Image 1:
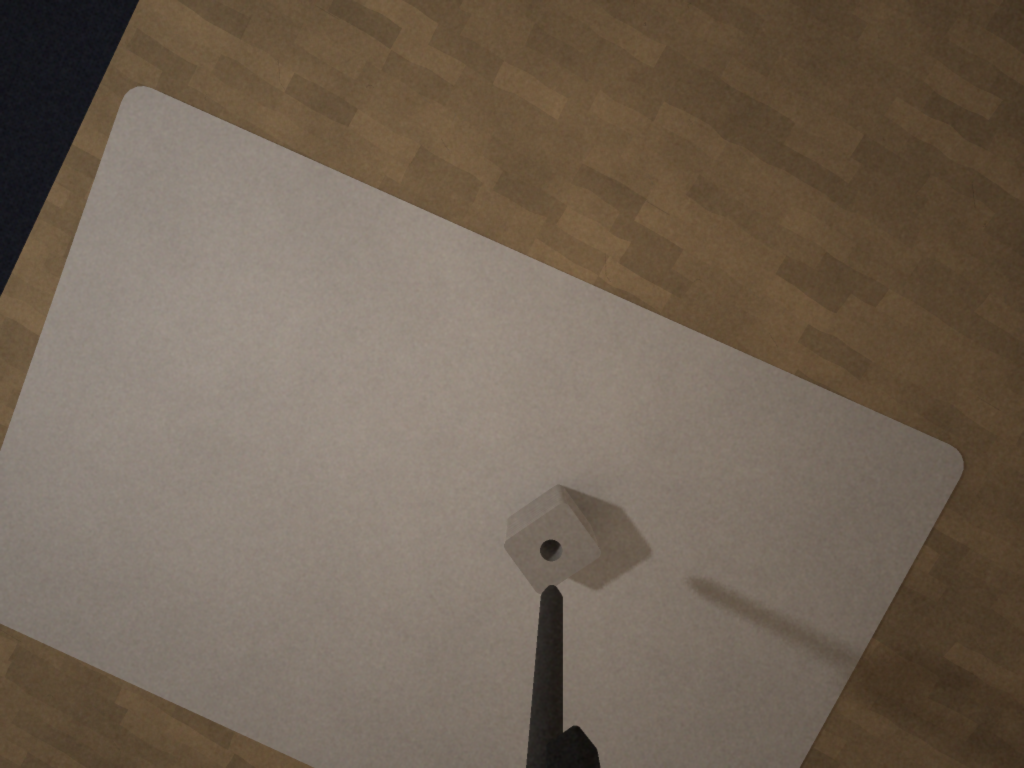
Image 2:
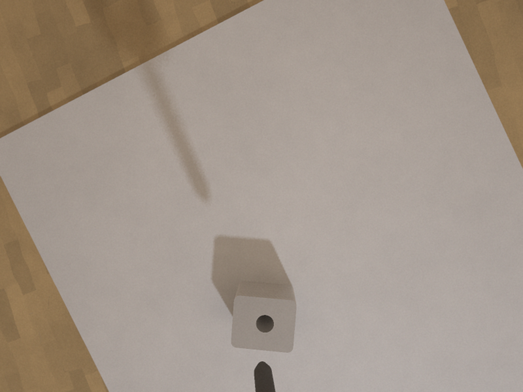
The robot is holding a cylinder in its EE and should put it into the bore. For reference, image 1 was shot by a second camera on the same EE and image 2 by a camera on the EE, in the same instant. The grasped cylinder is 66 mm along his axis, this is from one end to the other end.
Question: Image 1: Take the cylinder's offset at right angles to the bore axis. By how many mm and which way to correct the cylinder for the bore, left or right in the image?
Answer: 1.4 mm right

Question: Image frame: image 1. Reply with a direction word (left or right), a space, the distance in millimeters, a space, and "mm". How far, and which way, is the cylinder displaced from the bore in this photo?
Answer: left 1.4 mm

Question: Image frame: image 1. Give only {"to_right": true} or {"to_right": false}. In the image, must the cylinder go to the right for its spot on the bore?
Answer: {"to_right": true}

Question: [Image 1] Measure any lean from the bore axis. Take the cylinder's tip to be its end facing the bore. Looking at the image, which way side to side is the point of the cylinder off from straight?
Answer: Right

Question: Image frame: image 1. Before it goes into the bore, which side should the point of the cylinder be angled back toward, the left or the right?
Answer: It should be angled back toward the left.

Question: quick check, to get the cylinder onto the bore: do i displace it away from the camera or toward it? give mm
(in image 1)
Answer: away from the camera, 2.7 mm

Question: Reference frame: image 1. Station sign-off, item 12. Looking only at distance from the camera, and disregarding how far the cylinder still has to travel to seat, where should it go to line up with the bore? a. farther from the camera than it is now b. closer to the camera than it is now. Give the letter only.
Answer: a

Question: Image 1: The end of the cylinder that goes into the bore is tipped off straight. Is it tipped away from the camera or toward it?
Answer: toward

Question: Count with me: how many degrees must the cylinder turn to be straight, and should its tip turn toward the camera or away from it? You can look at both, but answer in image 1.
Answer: 3 degrees, away from the camera.
